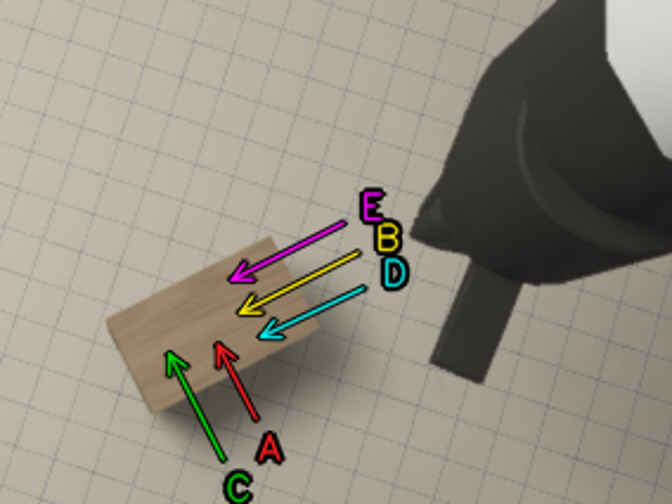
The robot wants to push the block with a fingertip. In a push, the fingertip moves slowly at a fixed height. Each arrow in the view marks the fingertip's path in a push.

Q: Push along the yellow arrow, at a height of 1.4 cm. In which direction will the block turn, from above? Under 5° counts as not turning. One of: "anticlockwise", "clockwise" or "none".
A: none

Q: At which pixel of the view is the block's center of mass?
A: (206, 329)

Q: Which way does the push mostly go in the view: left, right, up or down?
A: left
